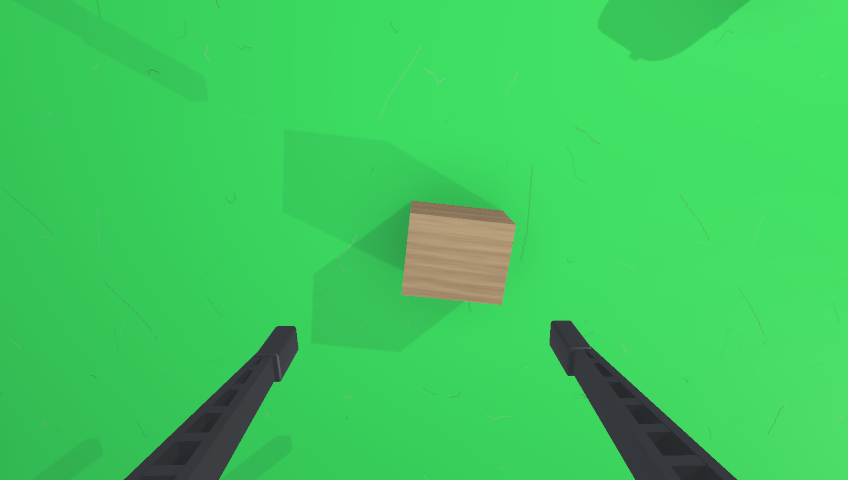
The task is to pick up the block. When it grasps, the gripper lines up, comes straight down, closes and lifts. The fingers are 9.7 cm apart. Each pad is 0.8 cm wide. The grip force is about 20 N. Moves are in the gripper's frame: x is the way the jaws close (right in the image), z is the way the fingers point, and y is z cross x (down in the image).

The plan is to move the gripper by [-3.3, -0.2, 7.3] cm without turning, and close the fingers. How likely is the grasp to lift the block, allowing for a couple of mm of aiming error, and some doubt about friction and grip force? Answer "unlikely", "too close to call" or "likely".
unlikely

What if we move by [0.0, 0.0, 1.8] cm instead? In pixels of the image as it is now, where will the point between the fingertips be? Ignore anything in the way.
[423, 315]
